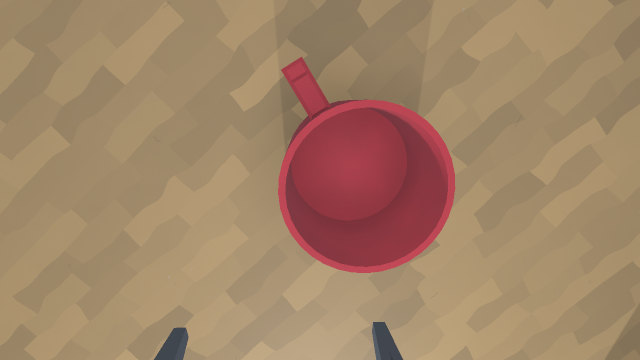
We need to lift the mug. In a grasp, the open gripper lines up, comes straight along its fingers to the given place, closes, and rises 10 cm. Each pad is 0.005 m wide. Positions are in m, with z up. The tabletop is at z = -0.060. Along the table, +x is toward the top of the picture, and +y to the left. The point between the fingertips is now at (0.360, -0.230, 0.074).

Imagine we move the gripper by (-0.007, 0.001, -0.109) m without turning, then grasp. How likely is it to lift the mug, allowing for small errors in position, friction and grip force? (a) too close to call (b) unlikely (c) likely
b
